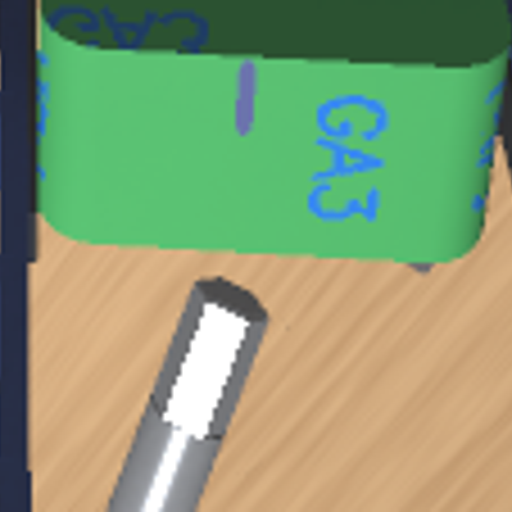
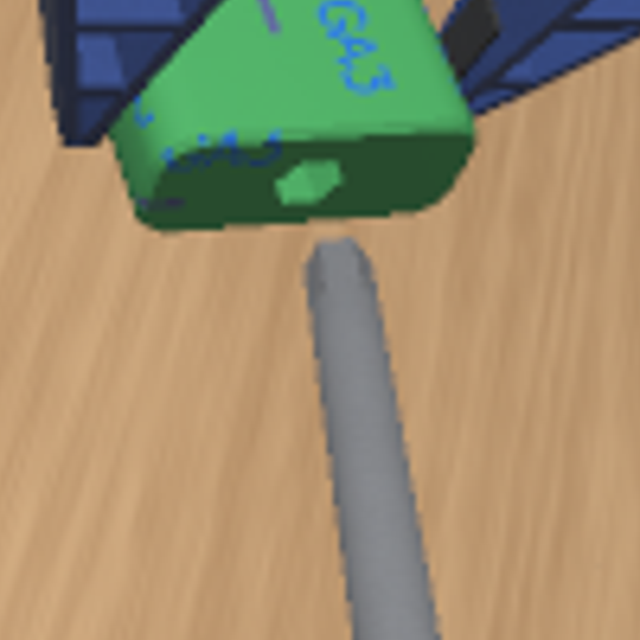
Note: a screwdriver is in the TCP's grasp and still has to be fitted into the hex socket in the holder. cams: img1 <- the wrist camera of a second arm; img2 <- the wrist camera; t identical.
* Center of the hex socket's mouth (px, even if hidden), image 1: (252, 182)
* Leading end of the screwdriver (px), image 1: (233, 295)
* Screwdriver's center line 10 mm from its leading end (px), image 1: (188, 413)
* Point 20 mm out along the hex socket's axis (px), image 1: (237, 365)
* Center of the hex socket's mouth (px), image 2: (308, 182)
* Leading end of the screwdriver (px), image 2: (337, 263)
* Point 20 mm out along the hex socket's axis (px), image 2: (372, 352)
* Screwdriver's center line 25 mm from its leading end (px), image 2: (359, 402)
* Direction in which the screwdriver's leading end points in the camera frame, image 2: [-0.03, -0.51, 0.86]
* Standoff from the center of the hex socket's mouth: 10.6 mm
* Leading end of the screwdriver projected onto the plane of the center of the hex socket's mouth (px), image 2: (304, 174)
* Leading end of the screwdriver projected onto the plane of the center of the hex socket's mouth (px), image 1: (241, 195)

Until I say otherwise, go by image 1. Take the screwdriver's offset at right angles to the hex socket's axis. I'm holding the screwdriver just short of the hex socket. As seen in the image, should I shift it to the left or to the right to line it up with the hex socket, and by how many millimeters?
To the right, 0.8 mm

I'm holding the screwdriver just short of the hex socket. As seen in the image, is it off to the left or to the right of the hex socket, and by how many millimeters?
To the left, 0.8 mm

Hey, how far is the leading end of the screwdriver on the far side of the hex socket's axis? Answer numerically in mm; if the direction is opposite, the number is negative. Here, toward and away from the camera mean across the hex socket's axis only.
-1.4

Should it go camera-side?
No.

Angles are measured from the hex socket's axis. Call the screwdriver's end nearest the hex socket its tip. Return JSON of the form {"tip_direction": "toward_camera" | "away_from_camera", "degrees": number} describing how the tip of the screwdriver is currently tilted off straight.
{"tip_direction": "away_from_camera", "degrees": 27}

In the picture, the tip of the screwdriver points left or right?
right

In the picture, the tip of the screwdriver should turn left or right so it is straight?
left

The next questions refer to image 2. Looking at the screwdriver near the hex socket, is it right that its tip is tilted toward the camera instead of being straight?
No

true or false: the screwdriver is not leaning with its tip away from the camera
false
